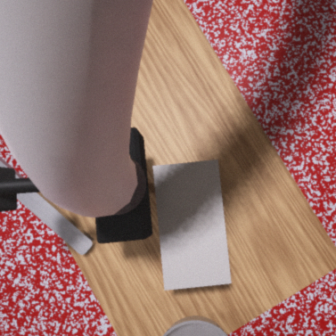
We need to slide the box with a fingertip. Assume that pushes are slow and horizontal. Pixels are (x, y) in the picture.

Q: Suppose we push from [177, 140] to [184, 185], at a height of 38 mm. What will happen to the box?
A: It slides along with almost no turn.
